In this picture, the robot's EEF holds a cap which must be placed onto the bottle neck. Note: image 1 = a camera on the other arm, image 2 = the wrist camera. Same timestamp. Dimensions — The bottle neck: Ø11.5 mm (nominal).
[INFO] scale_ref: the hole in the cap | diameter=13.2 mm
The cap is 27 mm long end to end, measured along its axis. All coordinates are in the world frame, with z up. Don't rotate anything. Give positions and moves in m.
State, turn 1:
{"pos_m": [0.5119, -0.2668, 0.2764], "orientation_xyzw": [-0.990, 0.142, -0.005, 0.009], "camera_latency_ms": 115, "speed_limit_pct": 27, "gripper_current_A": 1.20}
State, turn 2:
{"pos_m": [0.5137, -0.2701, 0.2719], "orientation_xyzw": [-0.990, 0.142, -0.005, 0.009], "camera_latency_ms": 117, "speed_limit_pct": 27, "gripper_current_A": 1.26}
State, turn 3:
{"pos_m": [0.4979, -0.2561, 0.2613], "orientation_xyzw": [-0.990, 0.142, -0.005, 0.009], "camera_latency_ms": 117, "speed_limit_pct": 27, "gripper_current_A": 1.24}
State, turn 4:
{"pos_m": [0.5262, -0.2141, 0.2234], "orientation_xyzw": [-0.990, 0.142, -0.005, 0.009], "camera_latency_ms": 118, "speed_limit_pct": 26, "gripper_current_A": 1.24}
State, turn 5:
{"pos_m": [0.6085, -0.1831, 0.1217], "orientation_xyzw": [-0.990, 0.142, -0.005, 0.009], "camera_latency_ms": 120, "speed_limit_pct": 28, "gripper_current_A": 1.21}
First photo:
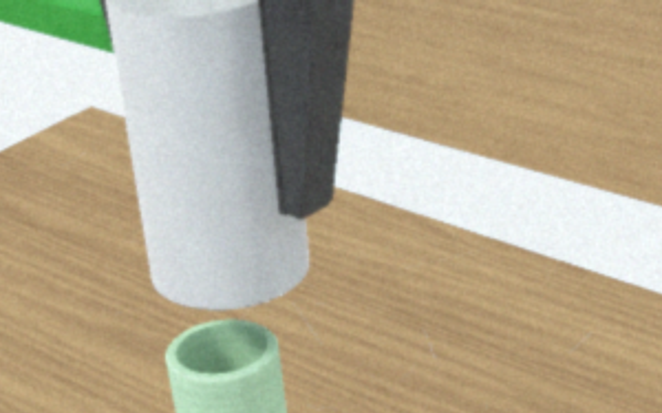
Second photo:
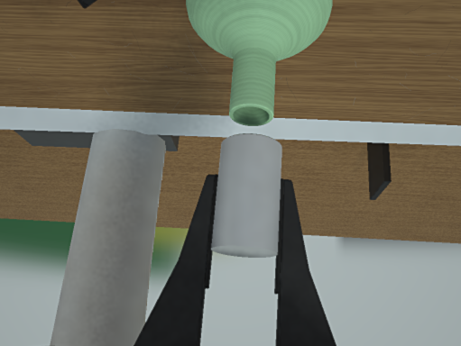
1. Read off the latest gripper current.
1.21 A
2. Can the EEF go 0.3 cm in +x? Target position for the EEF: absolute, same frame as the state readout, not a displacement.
[0.6115, -0.1831, 0.1217]
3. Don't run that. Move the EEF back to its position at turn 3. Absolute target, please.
[0.4979, -0.2561, 0.2613]
